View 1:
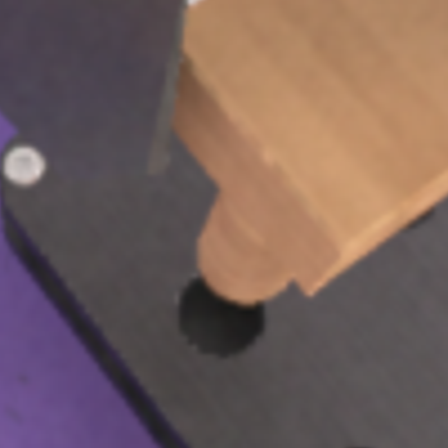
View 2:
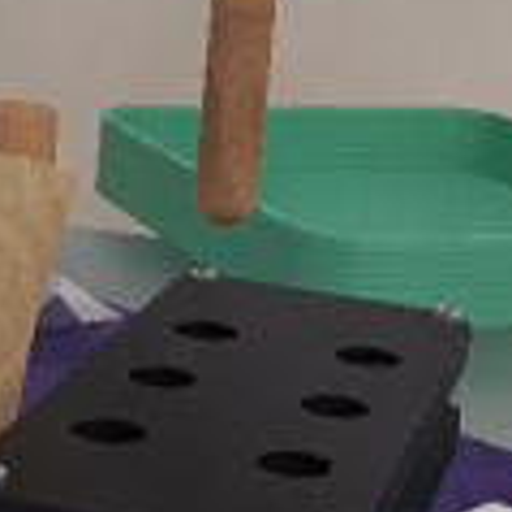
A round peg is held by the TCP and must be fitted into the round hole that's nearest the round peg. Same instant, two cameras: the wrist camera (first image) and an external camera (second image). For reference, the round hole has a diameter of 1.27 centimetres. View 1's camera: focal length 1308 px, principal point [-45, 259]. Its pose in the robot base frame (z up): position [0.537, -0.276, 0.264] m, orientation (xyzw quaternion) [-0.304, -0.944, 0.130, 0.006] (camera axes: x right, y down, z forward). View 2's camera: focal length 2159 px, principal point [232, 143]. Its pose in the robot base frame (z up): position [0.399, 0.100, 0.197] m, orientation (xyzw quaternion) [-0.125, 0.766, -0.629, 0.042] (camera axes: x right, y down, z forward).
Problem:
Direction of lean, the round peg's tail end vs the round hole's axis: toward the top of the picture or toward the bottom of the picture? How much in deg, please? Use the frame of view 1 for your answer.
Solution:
0.0°
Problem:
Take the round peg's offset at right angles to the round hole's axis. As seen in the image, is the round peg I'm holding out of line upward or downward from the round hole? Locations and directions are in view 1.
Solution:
upward
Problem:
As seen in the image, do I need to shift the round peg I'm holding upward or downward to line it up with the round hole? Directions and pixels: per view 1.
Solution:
downward
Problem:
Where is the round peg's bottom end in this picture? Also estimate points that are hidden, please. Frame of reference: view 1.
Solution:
[240, 265]
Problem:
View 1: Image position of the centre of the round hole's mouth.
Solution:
[221, 311]
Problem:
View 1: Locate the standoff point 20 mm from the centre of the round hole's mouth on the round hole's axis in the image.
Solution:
[241, 279]
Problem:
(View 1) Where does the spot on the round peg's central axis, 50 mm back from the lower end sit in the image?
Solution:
[317, 134]
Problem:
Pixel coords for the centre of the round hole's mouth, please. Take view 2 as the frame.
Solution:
[206, 329]
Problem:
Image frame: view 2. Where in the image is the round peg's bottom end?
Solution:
[222, 223]
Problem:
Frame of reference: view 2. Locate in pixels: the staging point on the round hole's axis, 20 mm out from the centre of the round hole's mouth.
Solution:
[216, 229]
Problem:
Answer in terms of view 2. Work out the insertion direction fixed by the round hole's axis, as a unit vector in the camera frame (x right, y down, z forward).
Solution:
[-0.09, 0.97, 0.20]
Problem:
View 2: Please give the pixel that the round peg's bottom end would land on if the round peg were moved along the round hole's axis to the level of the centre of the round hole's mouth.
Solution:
[213, 328]
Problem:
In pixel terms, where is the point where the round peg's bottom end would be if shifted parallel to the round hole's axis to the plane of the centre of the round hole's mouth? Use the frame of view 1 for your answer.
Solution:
[219, 300]
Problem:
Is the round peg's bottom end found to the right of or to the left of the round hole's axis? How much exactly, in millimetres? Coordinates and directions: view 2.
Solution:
right, 1.2 mm
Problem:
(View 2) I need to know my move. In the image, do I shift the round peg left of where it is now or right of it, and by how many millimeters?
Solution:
Left of it, 1.2 mm
